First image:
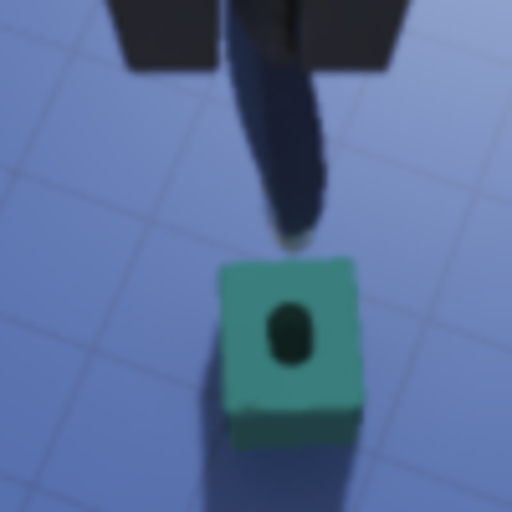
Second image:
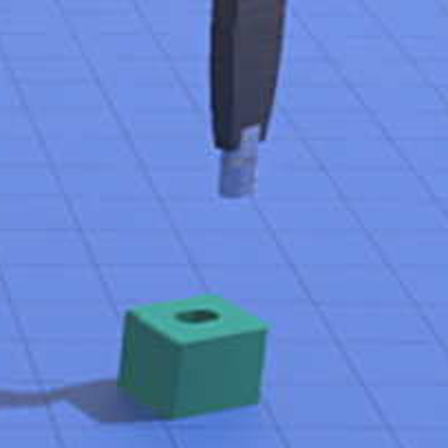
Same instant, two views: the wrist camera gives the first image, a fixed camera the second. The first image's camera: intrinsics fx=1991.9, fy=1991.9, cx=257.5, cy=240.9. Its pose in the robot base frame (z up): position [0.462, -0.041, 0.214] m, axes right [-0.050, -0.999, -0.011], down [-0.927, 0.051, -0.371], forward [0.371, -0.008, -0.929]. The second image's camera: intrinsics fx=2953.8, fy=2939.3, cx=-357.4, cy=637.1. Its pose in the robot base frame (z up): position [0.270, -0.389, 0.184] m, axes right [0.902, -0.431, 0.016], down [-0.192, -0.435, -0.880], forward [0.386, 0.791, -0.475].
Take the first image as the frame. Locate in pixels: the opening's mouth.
(290,334)
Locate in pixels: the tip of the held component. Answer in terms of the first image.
(289,224)
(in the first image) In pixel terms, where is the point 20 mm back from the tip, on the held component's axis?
(280,144)
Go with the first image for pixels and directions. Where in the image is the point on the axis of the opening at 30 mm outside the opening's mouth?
(291,227)
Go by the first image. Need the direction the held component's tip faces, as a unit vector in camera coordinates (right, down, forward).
[0.06, 0.35, 0.94]
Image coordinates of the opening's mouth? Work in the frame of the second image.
(196,316)
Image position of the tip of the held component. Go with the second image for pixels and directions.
(236,192)
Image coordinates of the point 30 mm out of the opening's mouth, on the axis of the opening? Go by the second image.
(217,129)
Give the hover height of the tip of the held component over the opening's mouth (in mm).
19
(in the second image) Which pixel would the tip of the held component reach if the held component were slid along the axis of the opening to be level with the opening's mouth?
(222,311)
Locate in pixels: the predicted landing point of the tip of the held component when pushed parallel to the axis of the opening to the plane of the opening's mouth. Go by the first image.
(288,292)
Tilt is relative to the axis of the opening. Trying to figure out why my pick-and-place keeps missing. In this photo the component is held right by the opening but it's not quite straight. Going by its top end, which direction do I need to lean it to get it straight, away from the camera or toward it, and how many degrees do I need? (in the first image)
Away from the camera, 2°
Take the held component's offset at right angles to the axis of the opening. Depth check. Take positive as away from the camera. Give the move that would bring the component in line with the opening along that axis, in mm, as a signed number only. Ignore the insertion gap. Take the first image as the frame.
-5
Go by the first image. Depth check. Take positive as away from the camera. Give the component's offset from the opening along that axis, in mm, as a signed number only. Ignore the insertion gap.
+5
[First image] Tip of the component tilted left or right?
Right
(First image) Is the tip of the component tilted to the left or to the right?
The tip is tilted to the right.
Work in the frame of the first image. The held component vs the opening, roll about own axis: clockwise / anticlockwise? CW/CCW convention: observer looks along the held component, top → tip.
Anticlockwise
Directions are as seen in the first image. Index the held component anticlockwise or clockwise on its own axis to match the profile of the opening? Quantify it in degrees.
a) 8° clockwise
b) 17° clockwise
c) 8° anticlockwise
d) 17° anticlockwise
b
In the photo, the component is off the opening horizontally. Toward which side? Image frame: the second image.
The right side
